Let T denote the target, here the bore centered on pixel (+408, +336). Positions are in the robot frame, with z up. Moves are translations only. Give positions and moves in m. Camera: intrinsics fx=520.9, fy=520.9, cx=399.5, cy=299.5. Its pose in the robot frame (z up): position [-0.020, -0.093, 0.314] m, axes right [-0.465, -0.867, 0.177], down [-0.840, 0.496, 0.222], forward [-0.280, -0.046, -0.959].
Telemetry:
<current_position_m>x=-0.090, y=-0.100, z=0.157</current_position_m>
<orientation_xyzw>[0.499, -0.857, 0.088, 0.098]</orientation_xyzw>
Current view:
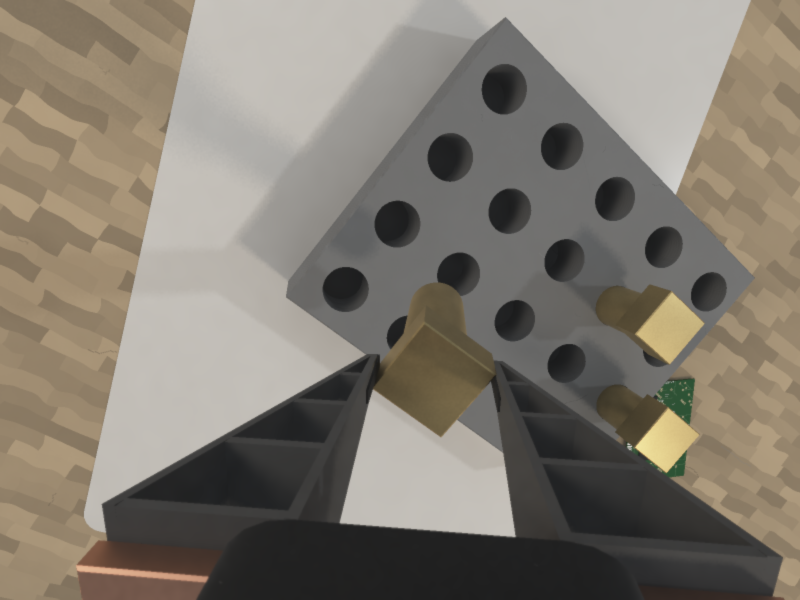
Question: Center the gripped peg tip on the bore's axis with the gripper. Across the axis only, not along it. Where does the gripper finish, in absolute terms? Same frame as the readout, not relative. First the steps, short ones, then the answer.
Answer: Now at x=-0.090, y=-0.100, z=0.157
Move by x=-0.023, y=0.016, z=0.000
x: -0.090 - 0.023 = -0.113
y: -0.100 + 0.016 = -0.084
z: 0.157 + 0.000 = 0.157
Answer: x=-0.113, y=-0.084, z=0.157
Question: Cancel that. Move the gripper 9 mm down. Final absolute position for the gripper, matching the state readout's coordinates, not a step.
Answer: x=-0.090, y=-0.100, z=0.148
